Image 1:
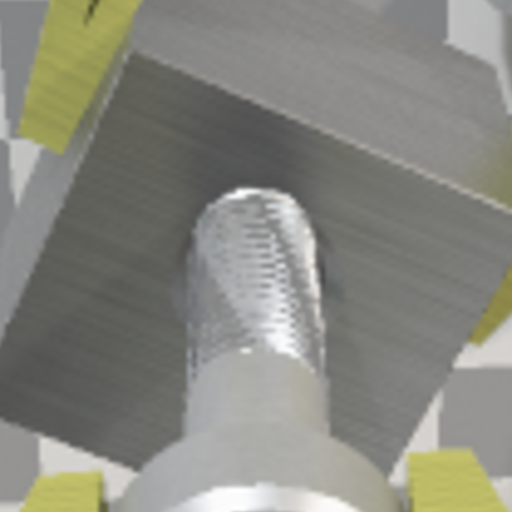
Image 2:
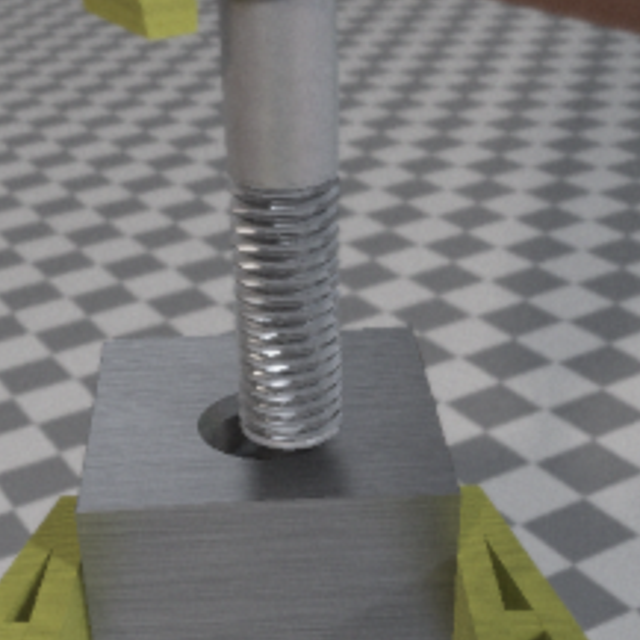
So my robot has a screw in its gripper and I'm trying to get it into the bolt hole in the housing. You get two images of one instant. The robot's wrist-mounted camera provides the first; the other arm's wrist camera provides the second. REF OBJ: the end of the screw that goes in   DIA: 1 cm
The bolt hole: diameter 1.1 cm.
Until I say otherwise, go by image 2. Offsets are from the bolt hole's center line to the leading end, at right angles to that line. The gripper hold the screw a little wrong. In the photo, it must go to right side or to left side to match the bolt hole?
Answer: Left side
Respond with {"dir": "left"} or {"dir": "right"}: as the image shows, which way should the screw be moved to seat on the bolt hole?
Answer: {"dir": "left"}
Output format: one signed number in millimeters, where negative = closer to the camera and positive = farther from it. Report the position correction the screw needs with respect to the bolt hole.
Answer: 4.1
